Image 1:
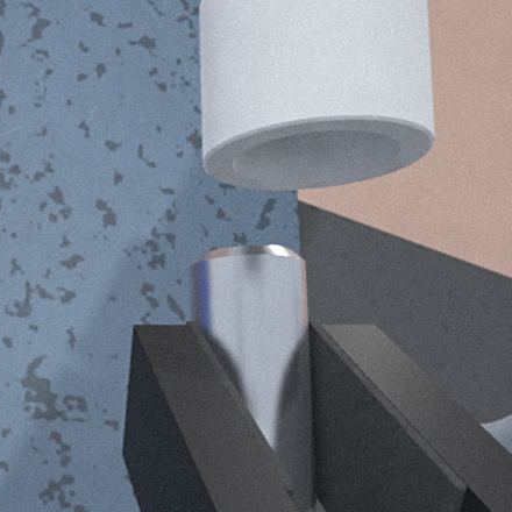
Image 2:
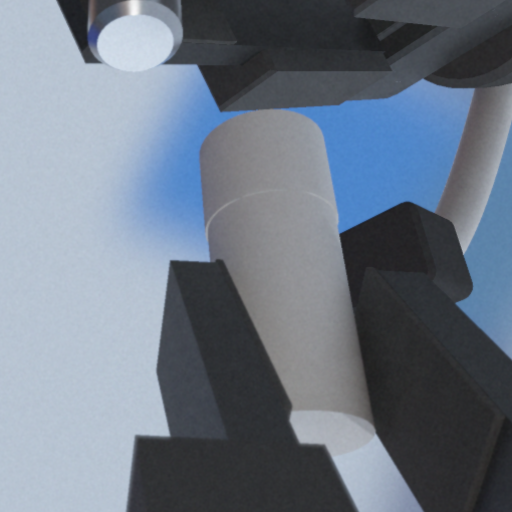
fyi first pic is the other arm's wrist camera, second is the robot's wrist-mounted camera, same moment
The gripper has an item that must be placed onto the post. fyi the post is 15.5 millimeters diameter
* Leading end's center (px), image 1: (313, 158)
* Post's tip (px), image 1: (245, 255)
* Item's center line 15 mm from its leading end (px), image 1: (308, 22)
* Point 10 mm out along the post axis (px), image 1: (242, 185)
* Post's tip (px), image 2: (135, 44)
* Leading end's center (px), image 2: (260, 149)
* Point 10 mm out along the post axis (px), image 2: (136, 89)
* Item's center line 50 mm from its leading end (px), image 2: (293, 402)
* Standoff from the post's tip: 2.6 mm
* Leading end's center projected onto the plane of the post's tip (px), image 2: (259, 138)
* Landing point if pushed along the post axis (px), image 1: (315, 183)

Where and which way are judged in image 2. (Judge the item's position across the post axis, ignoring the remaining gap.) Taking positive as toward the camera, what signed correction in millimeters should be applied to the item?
+27.6 mm

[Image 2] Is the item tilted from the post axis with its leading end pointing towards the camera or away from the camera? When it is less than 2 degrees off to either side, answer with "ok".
ok

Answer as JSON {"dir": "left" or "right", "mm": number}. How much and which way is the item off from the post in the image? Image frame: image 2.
{"dir": "right", "mm": 19.7}

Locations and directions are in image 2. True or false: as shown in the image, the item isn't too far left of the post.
True
